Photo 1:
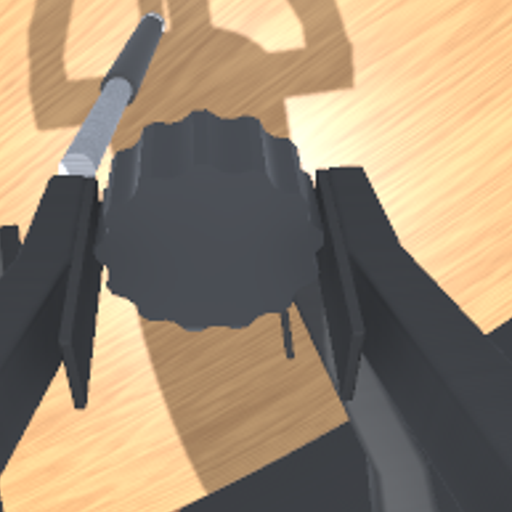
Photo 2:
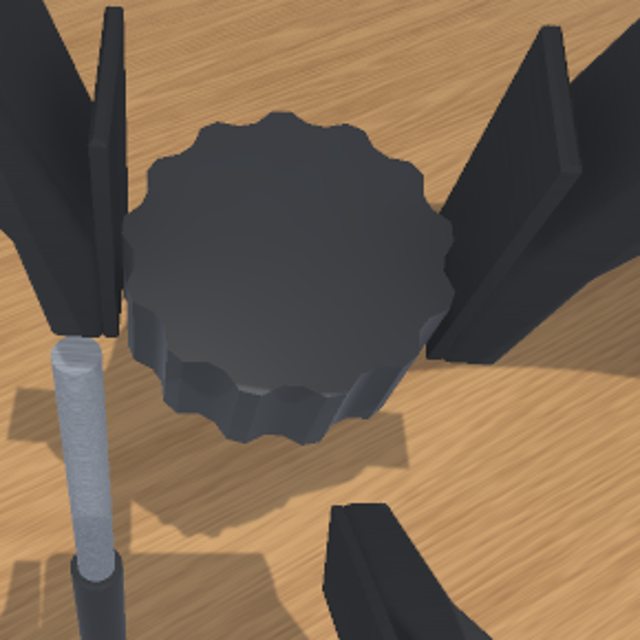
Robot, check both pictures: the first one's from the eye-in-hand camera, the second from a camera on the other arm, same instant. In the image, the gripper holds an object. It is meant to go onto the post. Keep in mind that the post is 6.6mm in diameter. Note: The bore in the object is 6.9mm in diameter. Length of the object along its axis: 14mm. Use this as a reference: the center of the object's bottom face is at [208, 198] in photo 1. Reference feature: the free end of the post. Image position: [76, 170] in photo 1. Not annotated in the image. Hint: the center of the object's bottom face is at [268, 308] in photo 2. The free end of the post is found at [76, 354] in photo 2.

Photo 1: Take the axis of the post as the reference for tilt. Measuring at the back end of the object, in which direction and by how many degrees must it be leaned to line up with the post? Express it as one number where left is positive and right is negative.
+6°

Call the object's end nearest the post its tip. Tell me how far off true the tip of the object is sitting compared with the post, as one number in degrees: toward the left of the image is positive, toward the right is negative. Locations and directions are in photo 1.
6°

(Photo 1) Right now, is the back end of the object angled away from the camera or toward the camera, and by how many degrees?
Away from the camera, 15 degrees
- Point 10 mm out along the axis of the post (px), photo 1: [65, 191]
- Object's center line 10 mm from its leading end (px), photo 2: [281, 263]
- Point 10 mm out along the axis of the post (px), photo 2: [71, 299]
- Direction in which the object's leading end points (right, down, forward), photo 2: [0.03, 0.40, 0.92]
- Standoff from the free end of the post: 11.0 mm
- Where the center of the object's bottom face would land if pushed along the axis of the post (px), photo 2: [259, 369]
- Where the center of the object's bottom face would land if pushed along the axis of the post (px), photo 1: [208, 174]

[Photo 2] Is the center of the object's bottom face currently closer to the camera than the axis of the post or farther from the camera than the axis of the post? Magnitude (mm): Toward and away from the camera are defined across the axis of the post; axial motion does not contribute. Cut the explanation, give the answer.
1.9 mm closer

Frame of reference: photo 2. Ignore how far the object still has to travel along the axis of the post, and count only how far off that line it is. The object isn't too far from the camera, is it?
No, it isn't.
